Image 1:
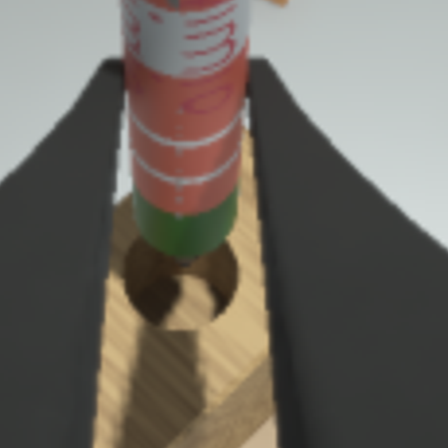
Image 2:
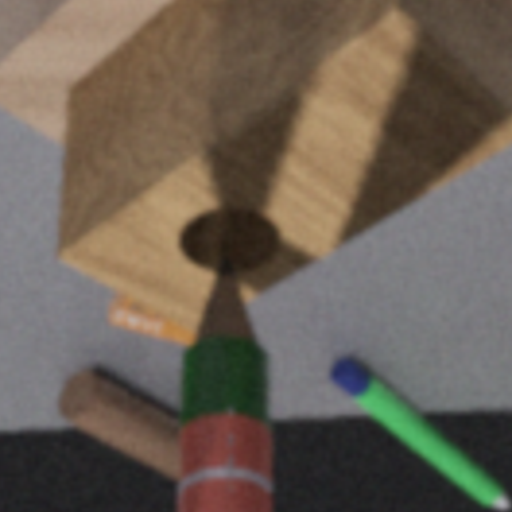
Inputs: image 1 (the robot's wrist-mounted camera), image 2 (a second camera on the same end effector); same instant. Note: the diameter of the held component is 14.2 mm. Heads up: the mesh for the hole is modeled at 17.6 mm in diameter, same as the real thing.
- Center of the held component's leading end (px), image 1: (185,263)
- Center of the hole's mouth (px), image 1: (180,273)
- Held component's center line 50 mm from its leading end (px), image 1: (185,106)
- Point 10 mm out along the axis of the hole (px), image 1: (180,248)
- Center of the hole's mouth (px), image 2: (230,241)
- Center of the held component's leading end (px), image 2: (225,259)
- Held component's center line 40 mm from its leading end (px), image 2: (225,470)
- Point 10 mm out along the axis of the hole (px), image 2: (230,290)
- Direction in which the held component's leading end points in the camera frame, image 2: [0.00, -0.91, 0.42]
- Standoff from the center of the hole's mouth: 0.003 m
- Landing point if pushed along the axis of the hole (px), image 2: (225,243)
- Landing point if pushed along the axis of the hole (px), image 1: (185,271)
